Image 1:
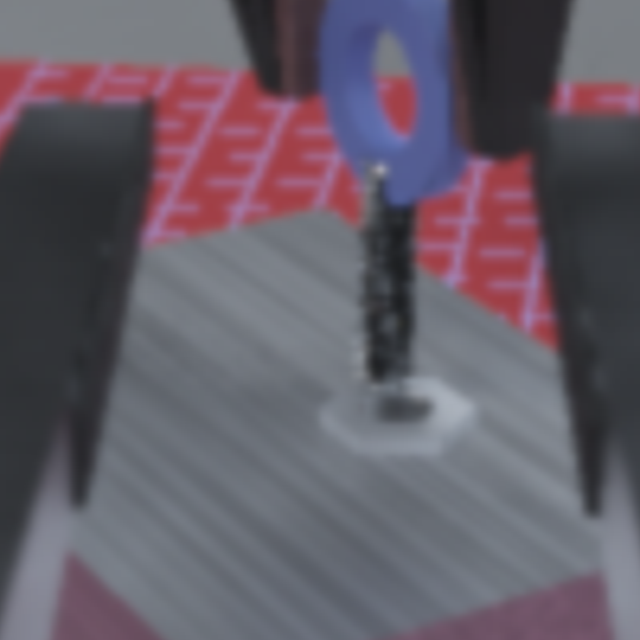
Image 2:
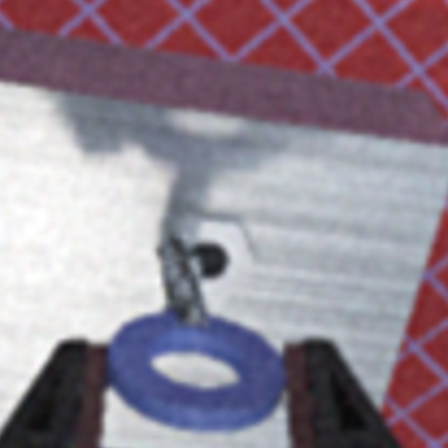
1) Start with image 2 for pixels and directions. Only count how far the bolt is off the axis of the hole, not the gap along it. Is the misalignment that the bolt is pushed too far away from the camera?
No
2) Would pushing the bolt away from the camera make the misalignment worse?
No
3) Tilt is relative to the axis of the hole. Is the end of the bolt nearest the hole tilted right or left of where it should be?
left
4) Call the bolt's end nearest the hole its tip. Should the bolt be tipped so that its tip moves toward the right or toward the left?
Its tip should move toward the right.
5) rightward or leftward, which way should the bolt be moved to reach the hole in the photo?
rightward
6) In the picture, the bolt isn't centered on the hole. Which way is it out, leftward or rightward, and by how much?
Leftward, 3.7 mm
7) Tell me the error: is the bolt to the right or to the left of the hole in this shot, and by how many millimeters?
To the left, 3.7 millimeters
